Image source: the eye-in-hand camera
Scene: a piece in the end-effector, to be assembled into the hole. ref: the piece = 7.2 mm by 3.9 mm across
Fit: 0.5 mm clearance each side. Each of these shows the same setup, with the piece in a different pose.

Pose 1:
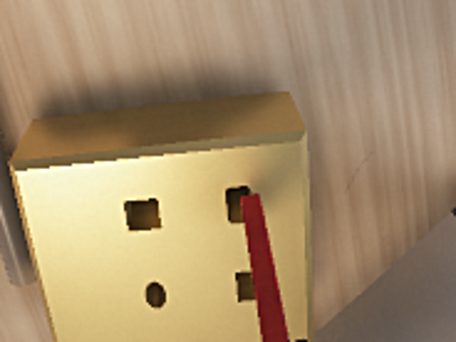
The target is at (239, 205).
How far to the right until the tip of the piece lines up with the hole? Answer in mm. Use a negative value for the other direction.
-2.6
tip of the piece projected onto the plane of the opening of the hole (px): (251, 204)

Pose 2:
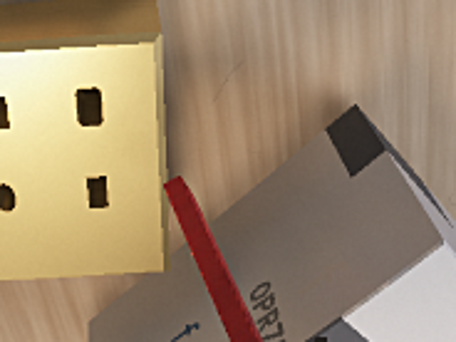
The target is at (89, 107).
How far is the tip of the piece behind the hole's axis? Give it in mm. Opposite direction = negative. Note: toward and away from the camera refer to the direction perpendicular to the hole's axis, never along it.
13.3
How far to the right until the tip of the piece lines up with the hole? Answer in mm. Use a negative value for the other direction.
-16.8
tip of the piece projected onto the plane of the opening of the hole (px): (174, 162)

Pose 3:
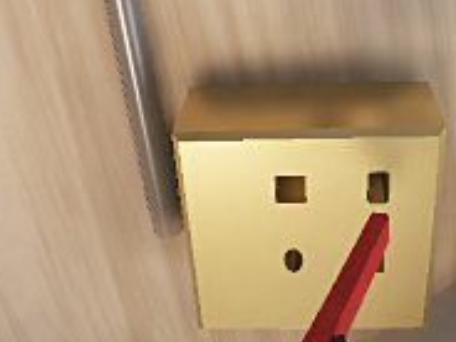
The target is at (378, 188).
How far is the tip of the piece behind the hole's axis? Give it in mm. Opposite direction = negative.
-1.1
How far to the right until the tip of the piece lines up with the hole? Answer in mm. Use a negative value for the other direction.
0.9
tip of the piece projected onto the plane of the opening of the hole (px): (373, 184)
